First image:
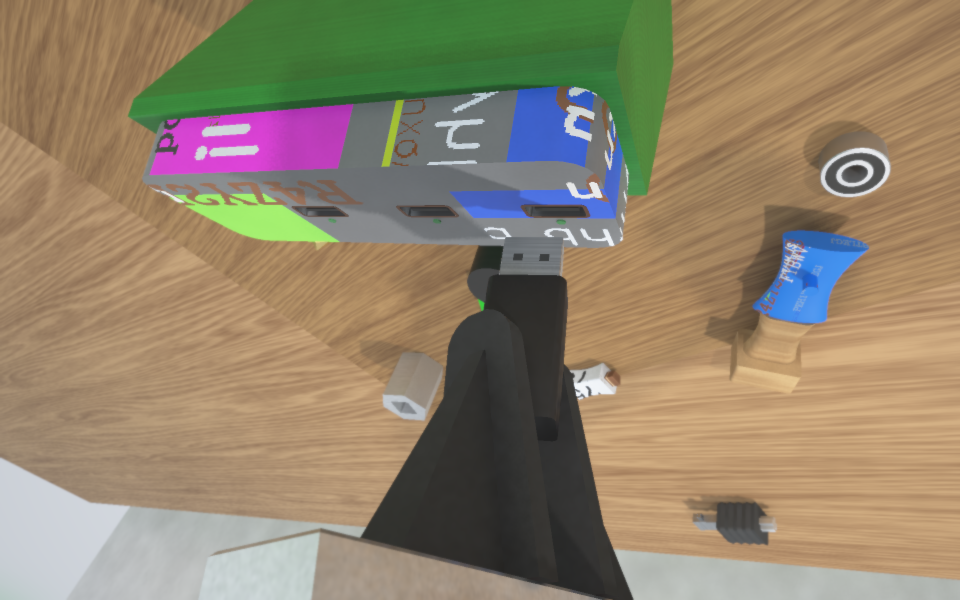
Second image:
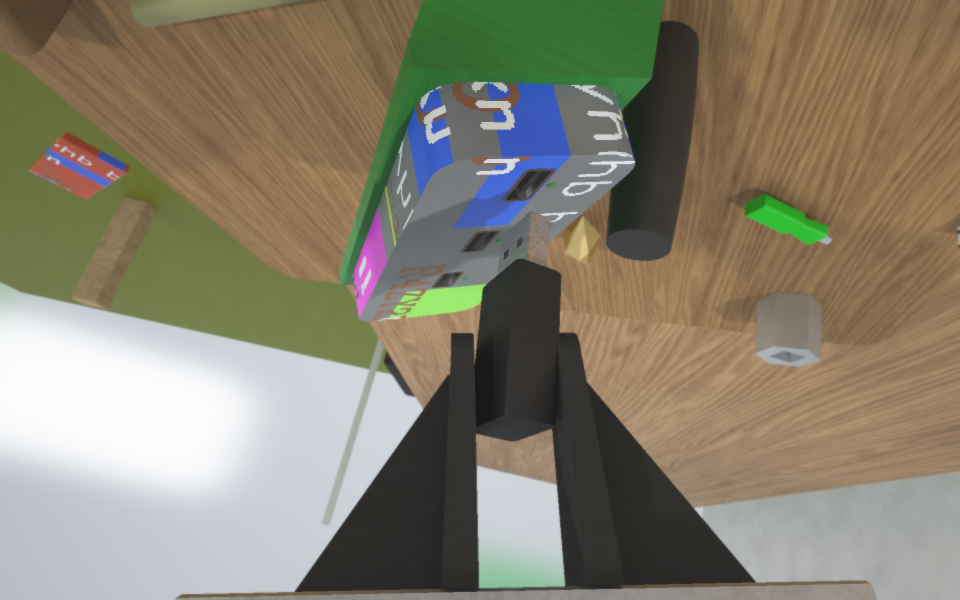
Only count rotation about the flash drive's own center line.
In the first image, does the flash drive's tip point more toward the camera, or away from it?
away
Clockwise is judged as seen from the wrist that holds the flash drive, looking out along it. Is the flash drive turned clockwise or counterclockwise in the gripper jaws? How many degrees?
clockwise, 25°
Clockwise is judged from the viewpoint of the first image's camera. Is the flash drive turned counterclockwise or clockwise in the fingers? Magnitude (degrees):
clockwise, 25°
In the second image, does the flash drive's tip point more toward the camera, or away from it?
away
